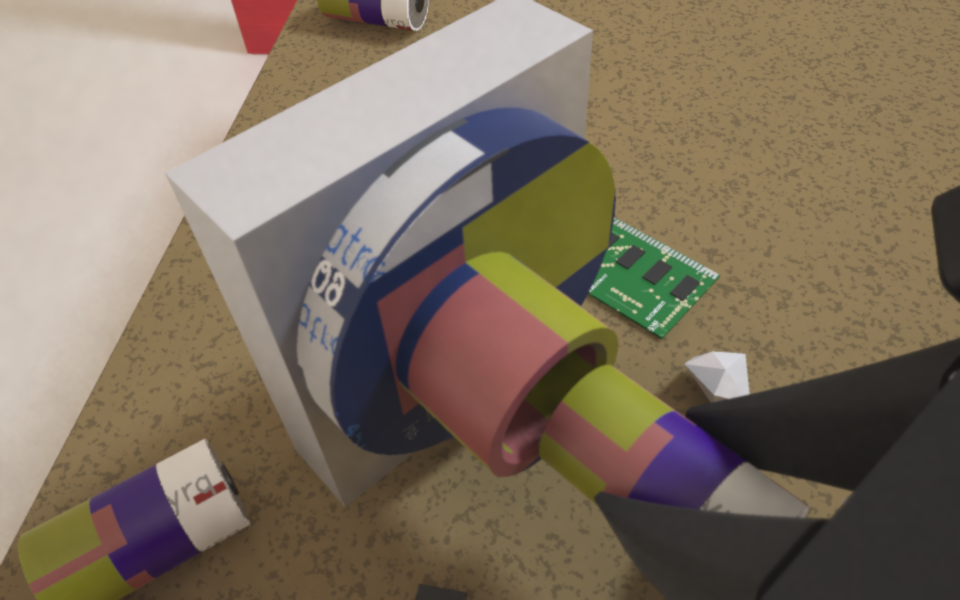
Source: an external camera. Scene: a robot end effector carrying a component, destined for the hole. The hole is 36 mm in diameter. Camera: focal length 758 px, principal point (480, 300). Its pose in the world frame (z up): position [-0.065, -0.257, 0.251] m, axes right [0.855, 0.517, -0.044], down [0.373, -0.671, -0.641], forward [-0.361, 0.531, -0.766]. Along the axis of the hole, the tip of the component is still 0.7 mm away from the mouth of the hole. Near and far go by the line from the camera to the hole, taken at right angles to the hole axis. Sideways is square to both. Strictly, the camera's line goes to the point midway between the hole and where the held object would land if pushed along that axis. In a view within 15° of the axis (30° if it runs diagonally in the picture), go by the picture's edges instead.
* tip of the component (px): (578, 412)
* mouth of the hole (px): (556, 404)
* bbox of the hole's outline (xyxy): [507, 349, 602, 457]
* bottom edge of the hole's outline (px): (512, 456)
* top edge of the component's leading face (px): (613, 367)
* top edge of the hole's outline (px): (599, 352)
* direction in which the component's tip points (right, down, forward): [-0.69, -0.51, 0.51]
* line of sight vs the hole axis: 70°
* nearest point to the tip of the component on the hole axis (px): (558, 406)
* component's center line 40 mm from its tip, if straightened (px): (693, 509)
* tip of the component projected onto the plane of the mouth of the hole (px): (576, 411)
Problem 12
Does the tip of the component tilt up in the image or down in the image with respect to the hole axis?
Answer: down
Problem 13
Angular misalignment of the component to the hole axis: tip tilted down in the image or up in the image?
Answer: down
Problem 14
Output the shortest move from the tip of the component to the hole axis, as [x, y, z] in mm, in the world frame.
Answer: [-2.4, -8.4, 13.4]
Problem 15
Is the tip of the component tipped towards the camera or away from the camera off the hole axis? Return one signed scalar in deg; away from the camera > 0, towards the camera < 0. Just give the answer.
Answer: 1
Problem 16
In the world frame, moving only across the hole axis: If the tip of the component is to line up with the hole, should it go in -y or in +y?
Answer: -y
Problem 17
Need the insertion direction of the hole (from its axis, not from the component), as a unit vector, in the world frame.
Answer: [-0.96, 0.28, 0.00]
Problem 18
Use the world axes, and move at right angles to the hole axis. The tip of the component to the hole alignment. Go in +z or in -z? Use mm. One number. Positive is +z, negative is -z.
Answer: 13.4
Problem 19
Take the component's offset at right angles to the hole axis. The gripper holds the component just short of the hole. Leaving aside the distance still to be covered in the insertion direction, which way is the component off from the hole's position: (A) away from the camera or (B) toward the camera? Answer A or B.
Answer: A
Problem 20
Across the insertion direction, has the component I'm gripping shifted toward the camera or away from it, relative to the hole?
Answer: It has shifted away from the camera.
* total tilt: 2°
